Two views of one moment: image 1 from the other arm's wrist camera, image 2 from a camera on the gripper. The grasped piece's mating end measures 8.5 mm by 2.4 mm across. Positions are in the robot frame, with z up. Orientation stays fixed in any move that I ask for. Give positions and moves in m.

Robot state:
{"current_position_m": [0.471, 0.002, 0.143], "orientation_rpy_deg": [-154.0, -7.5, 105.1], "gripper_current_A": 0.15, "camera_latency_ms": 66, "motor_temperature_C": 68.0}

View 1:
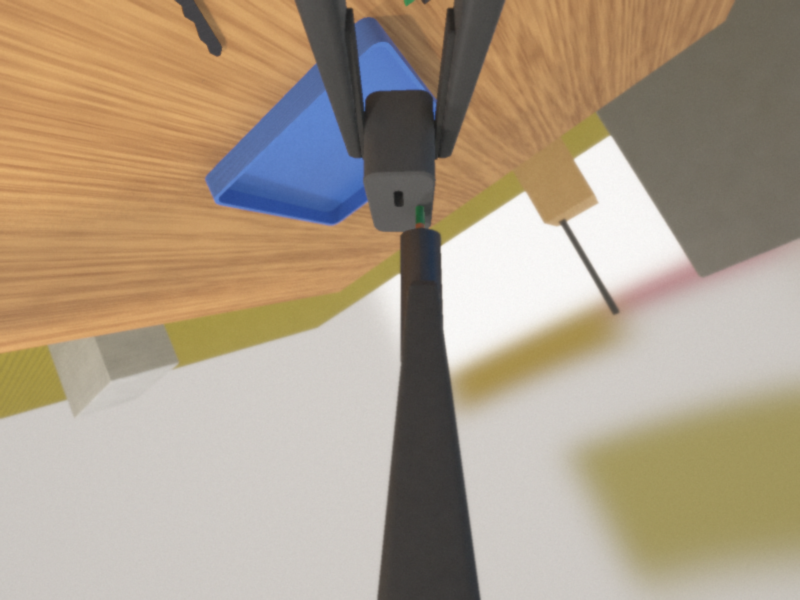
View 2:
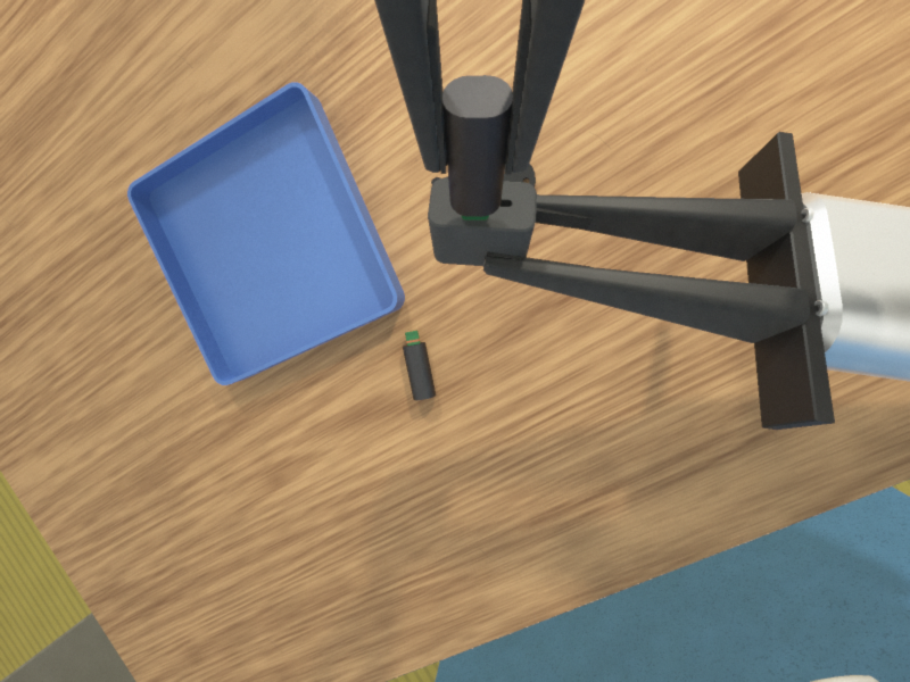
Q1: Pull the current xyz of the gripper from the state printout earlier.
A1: [0.471, 0.002, 0.143]
